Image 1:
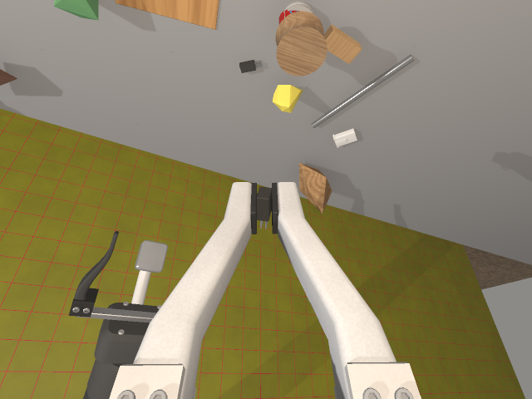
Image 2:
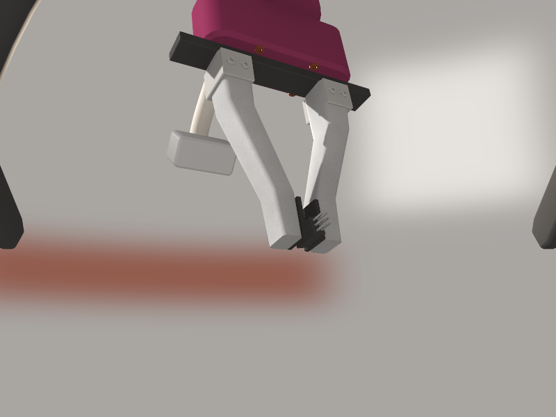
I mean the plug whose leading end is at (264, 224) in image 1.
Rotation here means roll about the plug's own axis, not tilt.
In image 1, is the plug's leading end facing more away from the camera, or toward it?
Away
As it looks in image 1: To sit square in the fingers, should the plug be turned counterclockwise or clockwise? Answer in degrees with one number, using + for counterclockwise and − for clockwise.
10
